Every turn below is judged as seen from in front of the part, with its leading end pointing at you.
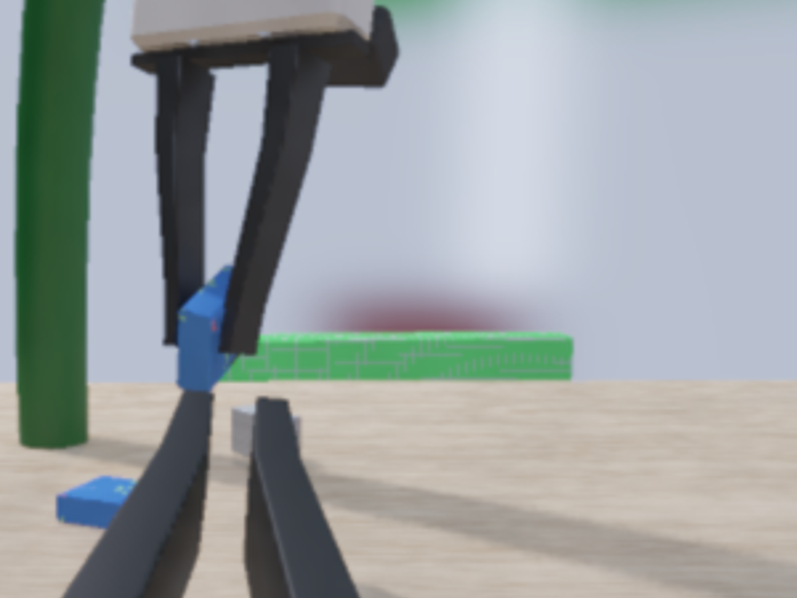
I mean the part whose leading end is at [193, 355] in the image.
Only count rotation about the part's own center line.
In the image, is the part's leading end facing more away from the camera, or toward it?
toward

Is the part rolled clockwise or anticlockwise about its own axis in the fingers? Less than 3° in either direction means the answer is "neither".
clockwise

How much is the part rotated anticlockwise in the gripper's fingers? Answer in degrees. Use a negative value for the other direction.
-17
